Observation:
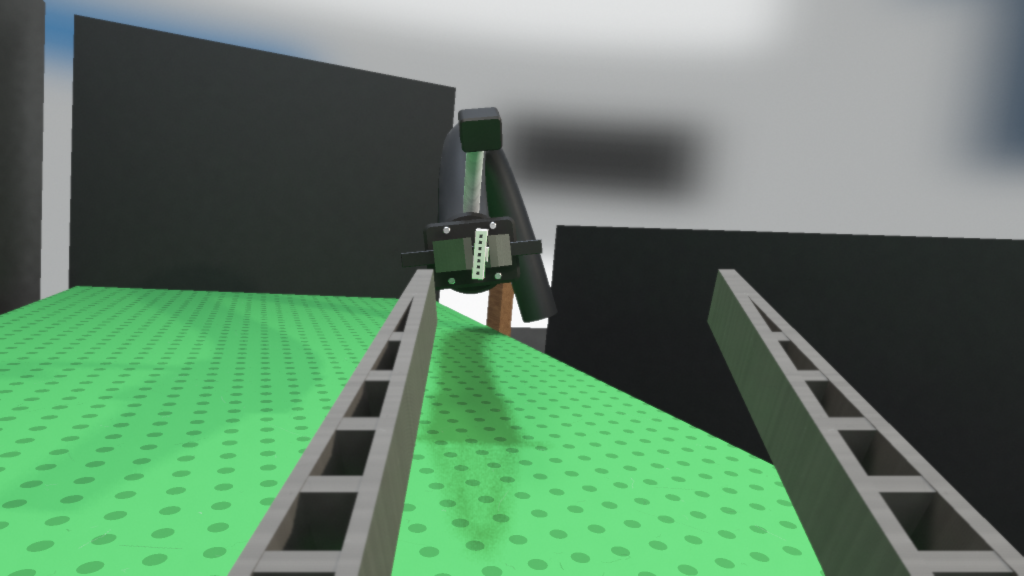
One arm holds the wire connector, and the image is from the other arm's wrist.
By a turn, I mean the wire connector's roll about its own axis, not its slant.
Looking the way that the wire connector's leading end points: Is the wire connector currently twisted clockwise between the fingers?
No
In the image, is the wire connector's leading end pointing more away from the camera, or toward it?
Toward
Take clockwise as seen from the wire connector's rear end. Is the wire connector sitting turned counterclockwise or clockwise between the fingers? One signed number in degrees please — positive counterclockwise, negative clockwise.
11
